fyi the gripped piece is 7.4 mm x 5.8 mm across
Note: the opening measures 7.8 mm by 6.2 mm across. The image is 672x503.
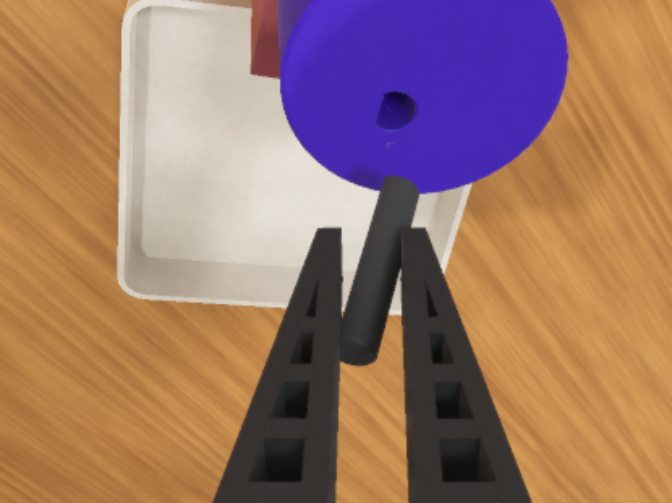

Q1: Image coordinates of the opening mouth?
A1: (393, 112)

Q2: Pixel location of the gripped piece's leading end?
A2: (397, 189)

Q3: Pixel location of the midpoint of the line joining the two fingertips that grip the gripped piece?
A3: (371, 254)

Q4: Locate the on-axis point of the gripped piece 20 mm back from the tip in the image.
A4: (369, 288)

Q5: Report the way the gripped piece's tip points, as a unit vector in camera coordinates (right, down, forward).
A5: [0.23, -0.74, 0.63]

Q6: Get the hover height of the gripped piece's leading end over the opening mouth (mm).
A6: 15.0 mm

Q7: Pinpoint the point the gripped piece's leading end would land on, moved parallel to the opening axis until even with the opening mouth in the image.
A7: (387, 136)

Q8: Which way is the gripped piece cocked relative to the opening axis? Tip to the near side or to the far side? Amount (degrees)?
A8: Near side, 8 deg

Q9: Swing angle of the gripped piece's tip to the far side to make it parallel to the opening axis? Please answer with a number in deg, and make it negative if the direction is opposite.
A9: +8

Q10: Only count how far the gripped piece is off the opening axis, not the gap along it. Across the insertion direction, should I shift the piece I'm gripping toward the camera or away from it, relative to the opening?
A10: I should shift it toward the camera.

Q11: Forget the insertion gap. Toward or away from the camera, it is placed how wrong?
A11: Too far away from the camera

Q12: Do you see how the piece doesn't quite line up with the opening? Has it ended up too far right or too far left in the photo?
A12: It's ended up too far left.

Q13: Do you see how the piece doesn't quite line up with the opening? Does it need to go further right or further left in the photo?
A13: It needs to go further right.

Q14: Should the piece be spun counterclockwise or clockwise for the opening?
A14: Clockwise

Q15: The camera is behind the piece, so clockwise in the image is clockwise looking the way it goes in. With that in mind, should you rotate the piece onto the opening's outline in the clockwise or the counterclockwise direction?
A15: Rotate it in the clockwise direction.

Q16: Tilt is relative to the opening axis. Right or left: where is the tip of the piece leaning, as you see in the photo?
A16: right

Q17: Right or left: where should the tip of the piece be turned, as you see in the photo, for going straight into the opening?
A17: left
